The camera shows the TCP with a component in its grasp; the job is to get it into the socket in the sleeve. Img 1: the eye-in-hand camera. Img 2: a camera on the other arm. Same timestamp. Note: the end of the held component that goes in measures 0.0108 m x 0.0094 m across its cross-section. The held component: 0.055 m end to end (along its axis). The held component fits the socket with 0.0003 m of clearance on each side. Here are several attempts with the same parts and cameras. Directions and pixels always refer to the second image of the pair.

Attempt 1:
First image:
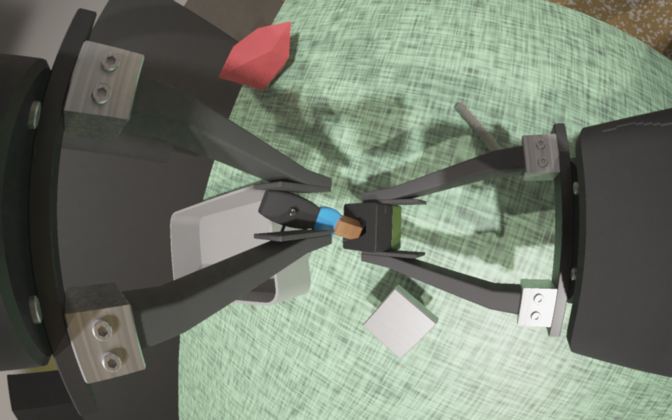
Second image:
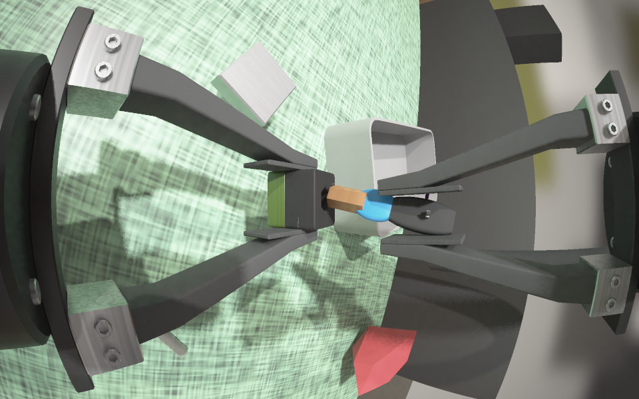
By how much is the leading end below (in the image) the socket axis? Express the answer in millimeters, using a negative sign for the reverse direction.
-1.7
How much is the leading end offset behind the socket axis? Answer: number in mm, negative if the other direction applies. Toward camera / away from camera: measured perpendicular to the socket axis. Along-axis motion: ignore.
+0.1
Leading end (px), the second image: (331, 195)
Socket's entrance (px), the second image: (325, 199)
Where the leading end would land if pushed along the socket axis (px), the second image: (325, 195)

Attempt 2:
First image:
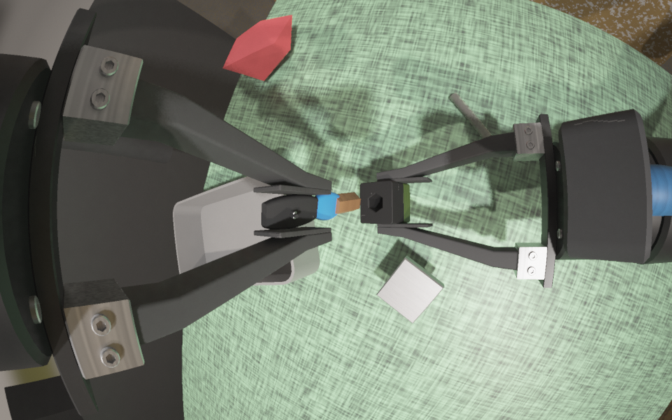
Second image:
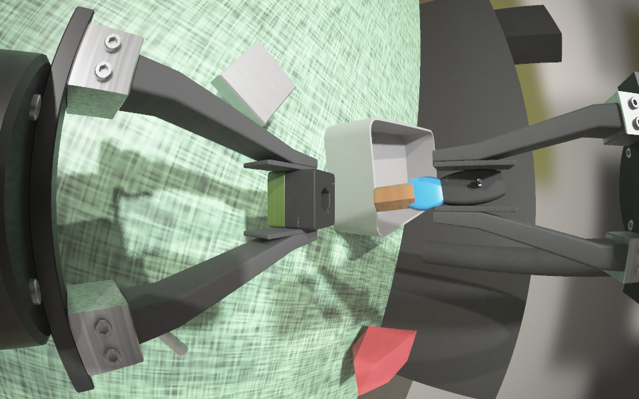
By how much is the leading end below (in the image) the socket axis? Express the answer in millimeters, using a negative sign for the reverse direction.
+0.1
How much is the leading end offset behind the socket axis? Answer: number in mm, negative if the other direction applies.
-1.8
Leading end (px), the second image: (375, 199)
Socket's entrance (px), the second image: (325, 199)
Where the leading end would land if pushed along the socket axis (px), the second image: (324, 199)

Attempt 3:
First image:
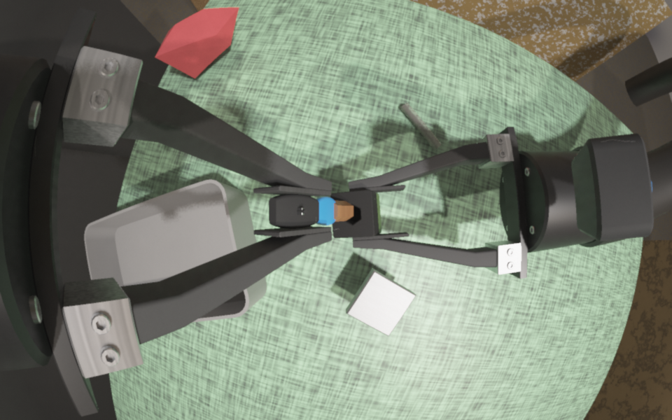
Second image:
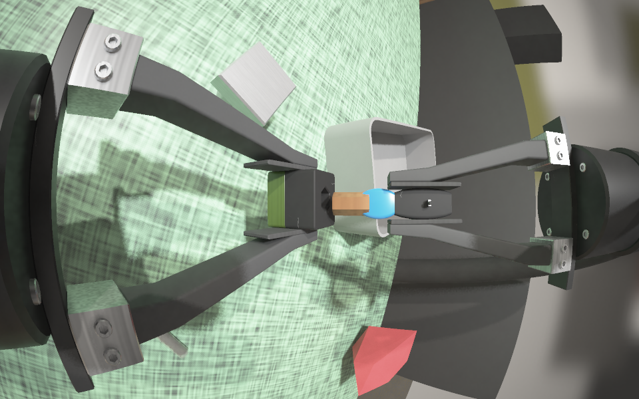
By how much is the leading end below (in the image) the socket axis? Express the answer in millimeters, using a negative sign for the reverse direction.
+2.0
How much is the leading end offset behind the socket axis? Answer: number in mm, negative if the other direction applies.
+2.1
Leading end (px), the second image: (333, 203)
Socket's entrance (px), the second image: (325, 199)
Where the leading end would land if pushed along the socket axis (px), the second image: (327, 203)
